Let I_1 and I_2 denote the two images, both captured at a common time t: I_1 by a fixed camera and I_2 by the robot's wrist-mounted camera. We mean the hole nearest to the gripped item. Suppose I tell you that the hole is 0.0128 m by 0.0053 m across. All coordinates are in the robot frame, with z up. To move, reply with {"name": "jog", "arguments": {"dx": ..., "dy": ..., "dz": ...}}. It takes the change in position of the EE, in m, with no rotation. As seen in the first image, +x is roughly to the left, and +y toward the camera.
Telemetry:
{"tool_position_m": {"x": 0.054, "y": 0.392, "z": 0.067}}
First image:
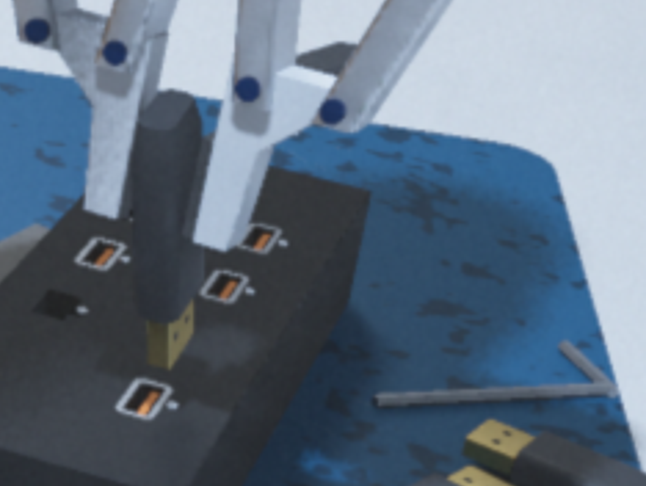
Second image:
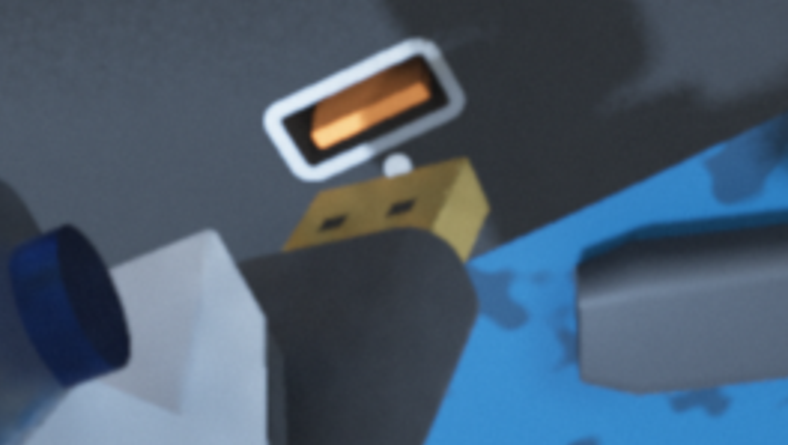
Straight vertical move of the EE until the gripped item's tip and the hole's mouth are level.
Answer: {"name": "jog", "arguments": {"dx": 0.000, "dy": 0.000, "dz": -0.011}}
